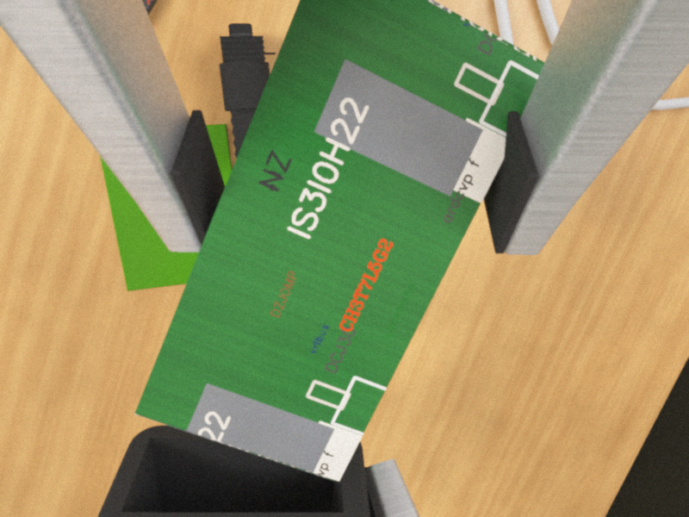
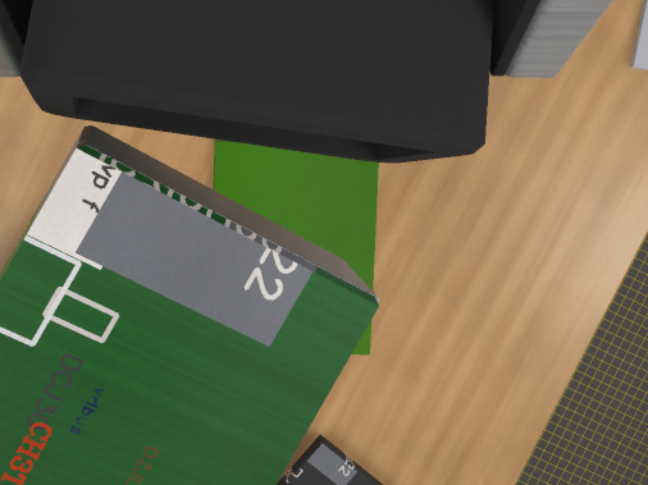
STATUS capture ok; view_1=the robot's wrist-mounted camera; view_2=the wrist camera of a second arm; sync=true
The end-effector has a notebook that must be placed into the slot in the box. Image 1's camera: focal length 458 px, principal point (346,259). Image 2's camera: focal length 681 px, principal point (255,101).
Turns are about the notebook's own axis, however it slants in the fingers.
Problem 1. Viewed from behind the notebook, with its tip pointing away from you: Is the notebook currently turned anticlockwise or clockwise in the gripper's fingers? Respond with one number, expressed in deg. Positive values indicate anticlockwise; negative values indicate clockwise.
6
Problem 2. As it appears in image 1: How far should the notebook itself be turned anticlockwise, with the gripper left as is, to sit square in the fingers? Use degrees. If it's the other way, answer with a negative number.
-6
